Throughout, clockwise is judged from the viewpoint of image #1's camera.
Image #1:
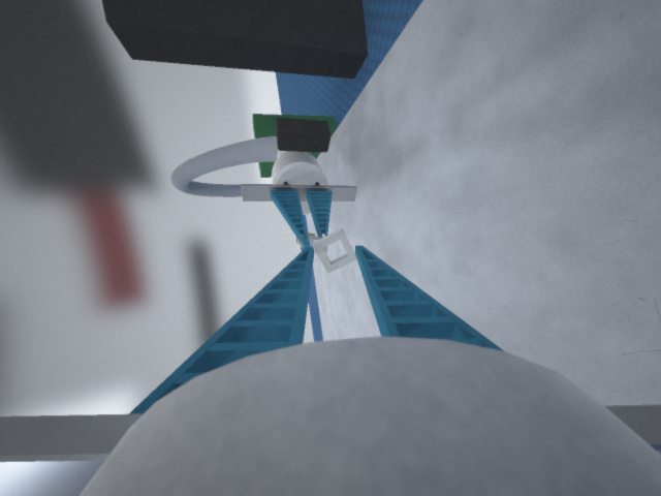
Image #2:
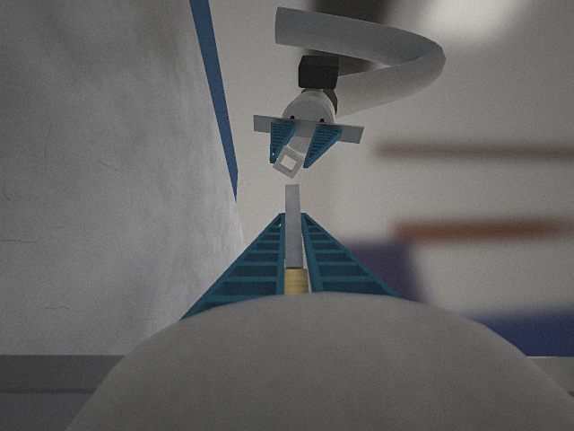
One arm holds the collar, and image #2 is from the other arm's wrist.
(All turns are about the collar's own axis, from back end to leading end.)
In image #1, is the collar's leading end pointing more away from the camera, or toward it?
Away
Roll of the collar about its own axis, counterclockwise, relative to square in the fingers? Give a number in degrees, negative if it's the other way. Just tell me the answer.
26
